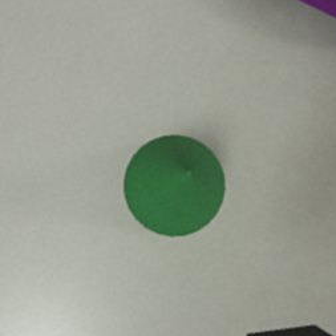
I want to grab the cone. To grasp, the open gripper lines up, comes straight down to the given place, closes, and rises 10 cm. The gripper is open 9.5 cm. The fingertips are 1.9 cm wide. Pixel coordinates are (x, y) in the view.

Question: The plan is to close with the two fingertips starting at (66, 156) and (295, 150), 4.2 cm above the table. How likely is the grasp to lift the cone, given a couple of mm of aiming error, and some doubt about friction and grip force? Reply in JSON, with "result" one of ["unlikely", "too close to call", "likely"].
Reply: {"result": "too close to call"}
